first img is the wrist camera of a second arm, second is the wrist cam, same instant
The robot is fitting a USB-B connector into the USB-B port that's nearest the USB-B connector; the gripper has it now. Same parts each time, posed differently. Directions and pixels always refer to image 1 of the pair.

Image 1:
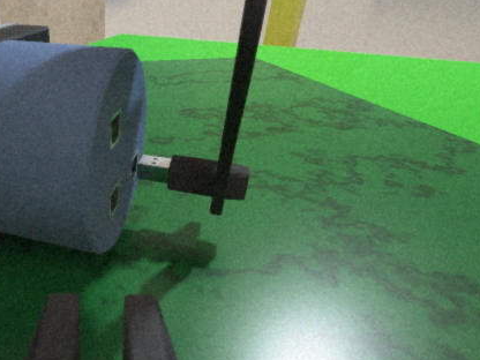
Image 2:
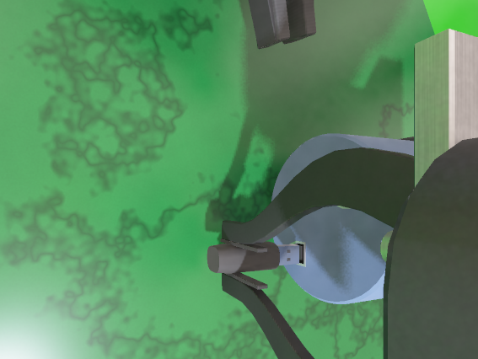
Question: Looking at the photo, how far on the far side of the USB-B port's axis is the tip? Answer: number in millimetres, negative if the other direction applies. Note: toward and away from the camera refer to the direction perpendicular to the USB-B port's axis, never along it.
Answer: 0.0

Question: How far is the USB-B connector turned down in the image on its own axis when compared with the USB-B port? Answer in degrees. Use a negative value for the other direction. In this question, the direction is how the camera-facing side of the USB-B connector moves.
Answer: 0

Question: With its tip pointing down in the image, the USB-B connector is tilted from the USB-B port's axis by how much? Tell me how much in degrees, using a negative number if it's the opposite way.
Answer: 0

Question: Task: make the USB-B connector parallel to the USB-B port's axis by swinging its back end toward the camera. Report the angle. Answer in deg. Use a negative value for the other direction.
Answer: 0
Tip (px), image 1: (139, 167)
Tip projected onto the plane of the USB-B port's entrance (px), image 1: (134, 166)
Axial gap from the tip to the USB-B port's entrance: 2.2 mm

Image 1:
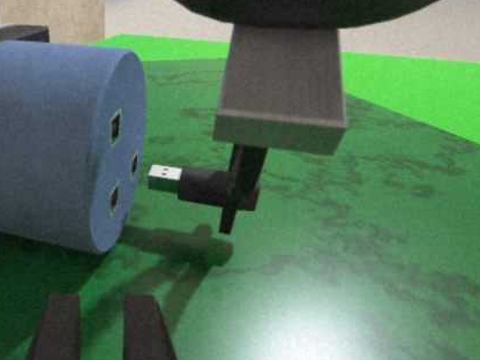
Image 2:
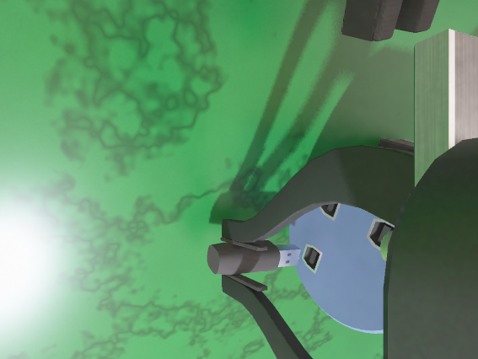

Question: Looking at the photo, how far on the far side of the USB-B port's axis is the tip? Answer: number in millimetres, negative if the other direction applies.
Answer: 1.8

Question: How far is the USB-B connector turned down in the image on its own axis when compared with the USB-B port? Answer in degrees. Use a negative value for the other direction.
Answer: 4

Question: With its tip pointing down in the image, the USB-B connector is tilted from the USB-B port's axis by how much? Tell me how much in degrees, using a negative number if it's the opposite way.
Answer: 0

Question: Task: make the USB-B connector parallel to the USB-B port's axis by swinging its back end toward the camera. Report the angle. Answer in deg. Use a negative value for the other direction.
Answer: 0
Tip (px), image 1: (149, 177)
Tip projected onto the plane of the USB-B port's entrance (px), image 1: (133, 174)
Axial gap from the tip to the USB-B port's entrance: 6.5 mm
